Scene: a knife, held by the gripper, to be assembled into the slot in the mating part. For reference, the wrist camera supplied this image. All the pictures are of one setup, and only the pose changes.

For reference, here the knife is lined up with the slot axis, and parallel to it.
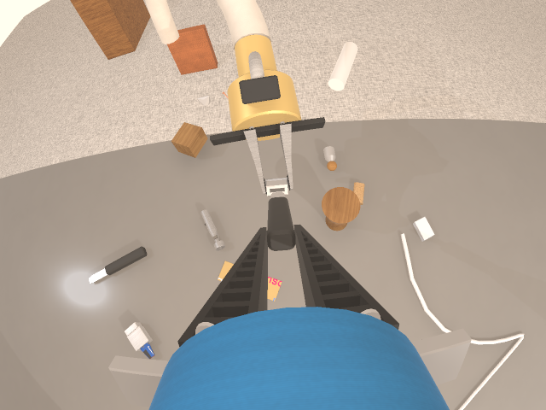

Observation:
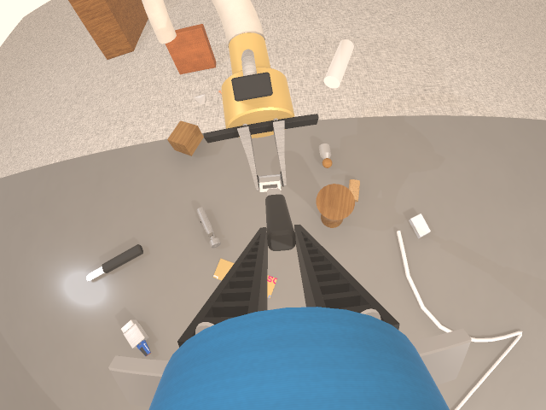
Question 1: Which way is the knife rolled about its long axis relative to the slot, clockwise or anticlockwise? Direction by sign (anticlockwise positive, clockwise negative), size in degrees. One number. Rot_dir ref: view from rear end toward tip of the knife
0

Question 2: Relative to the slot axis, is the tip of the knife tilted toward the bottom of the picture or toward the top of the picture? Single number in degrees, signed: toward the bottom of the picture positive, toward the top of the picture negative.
-2

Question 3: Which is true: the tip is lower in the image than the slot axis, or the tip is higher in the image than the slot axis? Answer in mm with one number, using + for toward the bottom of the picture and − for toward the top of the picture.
0

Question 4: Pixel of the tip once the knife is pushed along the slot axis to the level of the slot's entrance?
[273, 186]

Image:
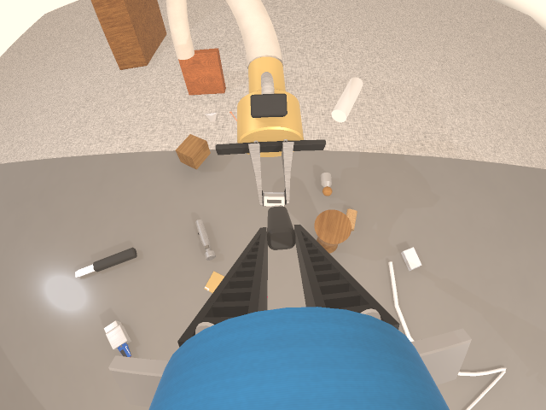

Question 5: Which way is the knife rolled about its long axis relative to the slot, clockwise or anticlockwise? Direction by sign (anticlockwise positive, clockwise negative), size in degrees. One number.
7

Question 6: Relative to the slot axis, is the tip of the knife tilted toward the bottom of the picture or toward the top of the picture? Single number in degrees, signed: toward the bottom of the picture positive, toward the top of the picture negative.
0

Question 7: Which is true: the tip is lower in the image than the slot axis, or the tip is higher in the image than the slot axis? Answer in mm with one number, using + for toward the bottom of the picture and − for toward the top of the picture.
1

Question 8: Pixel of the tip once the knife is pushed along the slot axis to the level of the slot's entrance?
[276, 202]

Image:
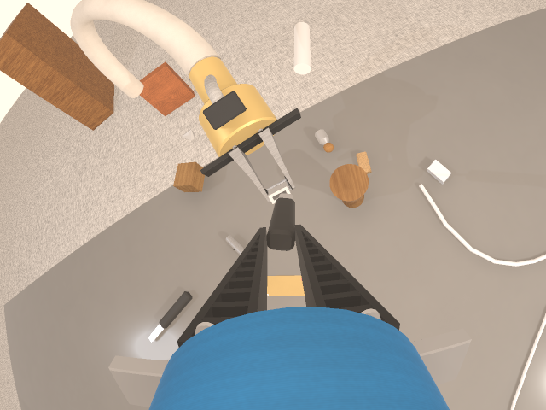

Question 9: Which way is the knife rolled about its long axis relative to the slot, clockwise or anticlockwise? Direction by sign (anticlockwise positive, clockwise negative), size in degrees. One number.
-31

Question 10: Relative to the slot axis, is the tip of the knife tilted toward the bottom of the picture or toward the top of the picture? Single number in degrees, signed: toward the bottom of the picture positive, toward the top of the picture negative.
1

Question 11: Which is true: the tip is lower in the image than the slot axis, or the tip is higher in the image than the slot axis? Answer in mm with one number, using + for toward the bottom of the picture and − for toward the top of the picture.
-4

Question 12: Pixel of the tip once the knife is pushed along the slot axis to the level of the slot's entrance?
[285, 191]

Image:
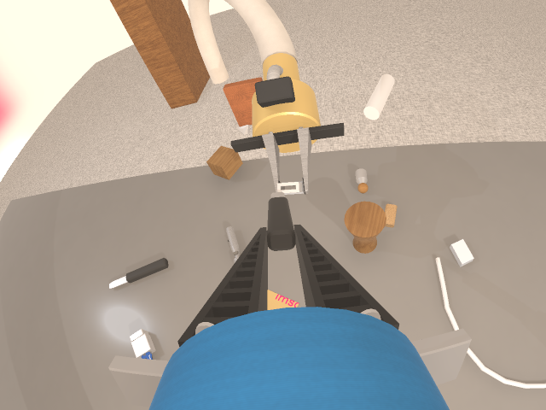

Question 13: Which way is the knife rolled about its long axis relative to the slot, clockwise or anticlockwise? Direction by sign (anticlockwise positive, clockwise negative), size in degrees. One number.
0

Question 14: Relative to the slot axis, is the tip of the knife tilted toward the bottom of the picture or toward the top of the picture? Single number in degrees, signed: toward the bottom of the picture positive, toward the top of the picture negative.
-13

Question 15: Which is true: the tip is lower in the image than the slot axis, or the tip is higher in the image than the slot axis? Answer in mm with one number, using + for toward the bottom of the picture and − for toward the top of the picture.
5

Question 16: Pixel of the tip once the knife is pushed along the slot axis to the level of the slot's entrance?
[277, 192]

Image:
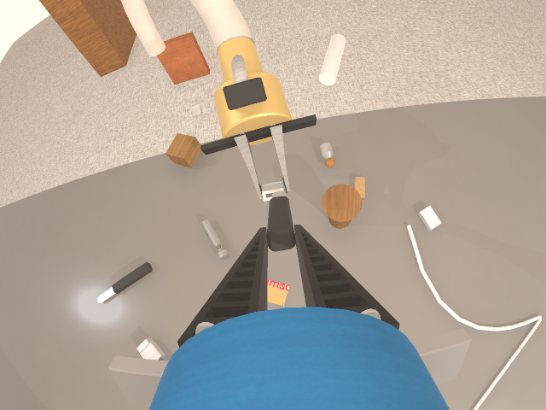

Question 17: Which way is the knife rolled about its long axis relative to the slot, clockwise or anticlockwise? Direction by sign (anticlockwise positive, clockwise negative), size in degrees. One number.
-1

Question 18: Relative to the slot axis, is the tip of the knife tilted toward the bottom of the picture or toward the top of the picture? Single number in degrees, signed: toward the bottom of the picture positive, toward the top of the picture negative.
0

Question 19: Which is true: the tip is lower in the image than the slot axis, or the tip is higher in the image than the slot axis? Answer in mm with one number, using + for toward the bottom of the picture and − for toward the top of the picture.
-3

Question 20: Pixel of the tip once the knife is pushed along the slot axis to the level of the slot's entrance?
[278, 191]
